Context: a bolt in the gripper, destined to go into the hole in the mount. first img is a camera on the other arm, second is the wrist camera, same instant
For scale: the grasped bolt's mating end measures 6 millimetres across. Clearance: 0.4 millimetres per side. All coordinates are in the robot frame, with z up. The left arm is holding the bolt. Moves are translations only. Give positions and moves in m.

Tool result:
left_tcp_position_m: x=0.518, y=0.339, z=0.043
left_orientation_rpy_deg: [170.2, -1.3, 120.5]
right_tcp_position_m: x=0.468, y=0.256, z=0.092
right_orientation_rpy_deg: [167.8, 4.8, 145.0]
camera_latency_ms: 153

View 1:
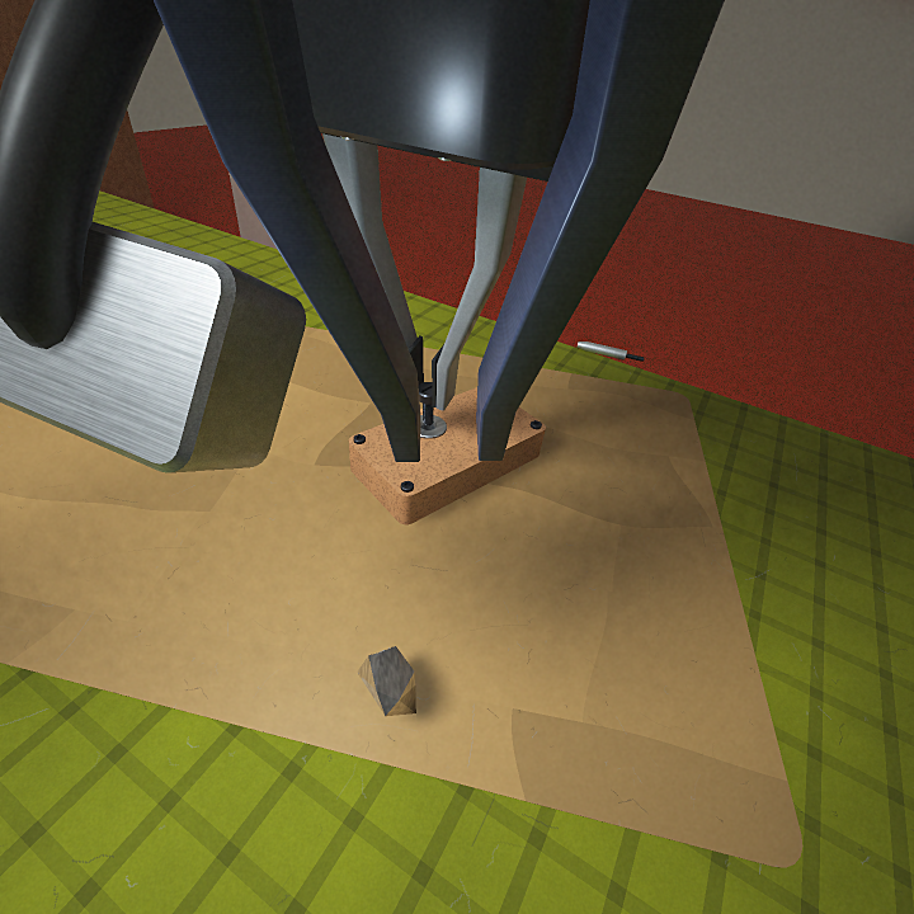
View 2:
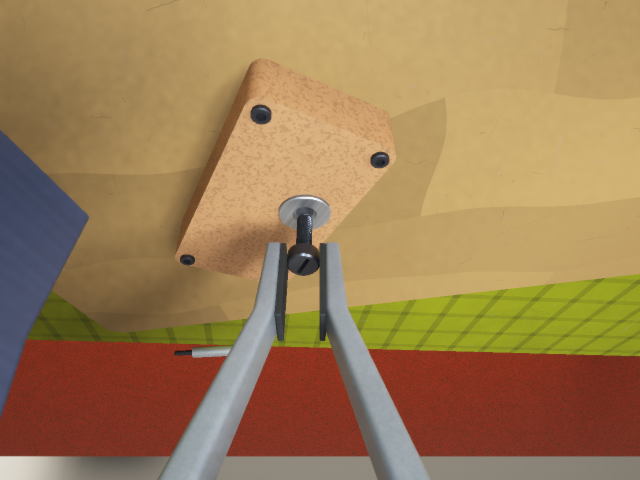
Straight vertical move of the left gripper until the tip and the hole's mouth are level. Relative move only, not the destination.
x=0.000, y=0.000, z=-0.002
